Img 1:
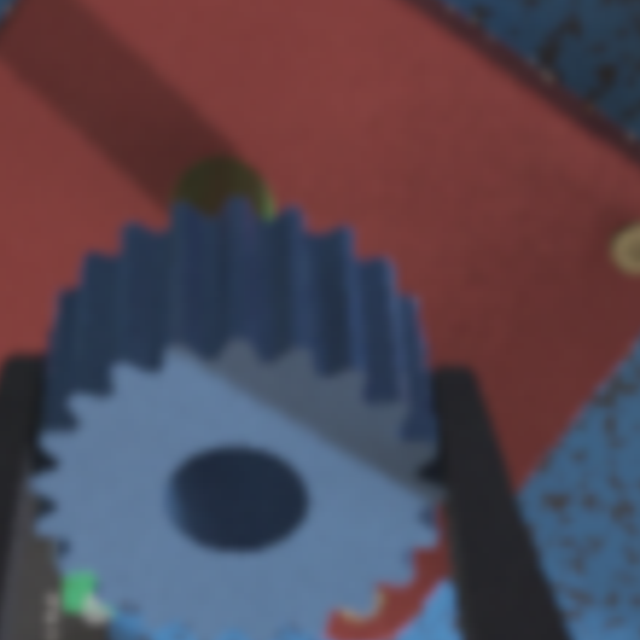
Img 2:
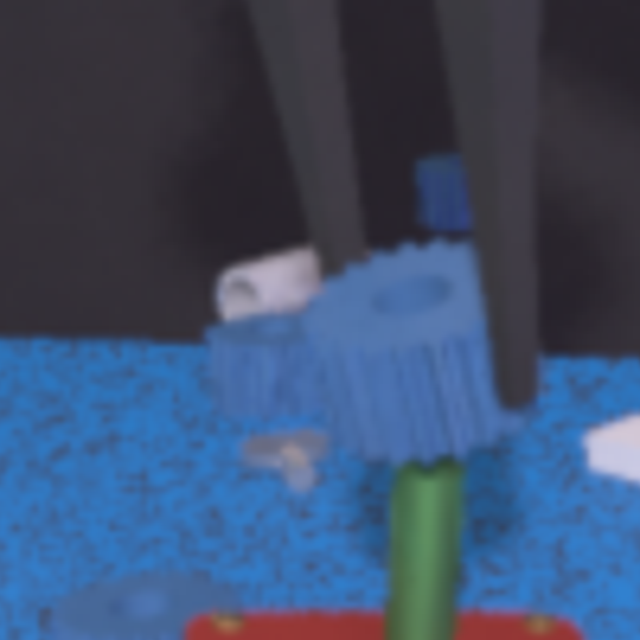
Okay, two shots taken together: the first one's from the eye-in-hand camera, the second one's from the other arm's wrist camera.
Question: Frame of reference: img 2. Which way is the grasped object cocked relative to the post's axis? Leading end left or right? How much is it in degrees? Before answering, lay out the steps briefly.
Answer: Leading end at [437, 402]
10 mm back along its center line: [420, 328]
If it were straight, that would be at [442, 319]
The difference has a component of 21.6 px left
At about 8.74 px/mm, that's 21.6 / 8.74 = 2.5 mm
Its rear end leans asin(2.5 / 10) = 14° that way, so its leading end points right
=> right, 14 degrees
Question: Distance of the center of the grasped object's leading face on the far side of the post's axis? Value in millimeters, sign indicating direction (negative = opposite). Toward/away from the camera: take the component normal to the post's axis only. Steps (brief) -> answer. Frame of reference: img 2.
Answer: Img 2: leading end at [437, 402], post at [430, 456]
Img 1: leading end at [234, 350], post at [217, 310]
Let g be the gap along the axis, d the offset away from img 2's camera, and s the offset to the right in img 2
s ≈ 0.5 mm
In img 2 it looks 6.2 mm out along the axis: 0.95 g + 0.31 d = 6.2
In img 1 it looks 1.3 mm across the axis (right is positive): -0.76 d + 0.65 s = 1.3
Solving: g = 6.9 mm, d = -1.3 mm
=> -1.3
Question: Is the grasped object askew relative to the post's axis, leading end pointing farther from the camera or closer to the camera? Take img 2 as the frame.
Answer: farther
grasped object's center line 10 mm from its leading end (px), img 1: [235, 451]
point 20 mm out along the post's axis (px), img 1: [214, 416]
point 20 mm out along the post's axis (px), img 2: [439, 290]
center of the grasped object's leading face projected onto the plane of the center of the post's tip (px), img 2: [434, 459]
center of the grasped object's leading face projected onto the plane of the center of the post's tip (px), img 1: [235, 316]
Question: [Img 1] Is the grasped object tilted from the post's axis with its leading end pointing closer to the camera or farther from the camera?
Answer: closer
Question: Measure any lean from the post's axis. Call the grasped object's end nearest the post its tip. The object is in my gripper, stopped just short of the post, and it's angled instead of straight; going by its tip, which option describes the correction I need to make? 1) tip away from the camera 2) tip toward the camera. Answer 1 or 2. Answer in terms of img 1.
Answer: 1
